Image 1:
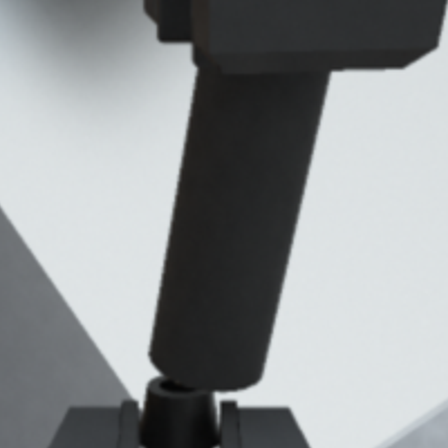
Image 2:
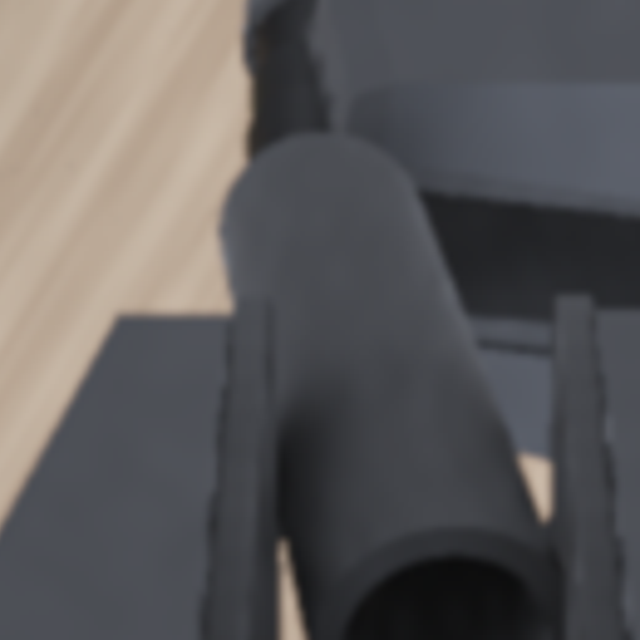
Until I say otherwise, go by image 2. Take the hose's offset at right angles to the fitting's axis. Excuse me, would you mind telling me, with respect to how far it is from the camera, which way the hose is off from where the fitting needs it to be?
Too near the camera
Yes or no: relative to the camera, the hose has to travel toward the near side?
No
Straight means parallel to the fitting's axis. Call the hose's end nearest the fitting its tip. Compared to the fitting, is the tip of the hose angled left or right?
Left.
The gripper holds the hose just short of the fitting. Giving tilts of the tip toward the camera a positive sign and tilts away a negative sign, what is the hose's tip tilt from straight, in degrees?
-8°
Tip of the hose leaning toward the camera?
No
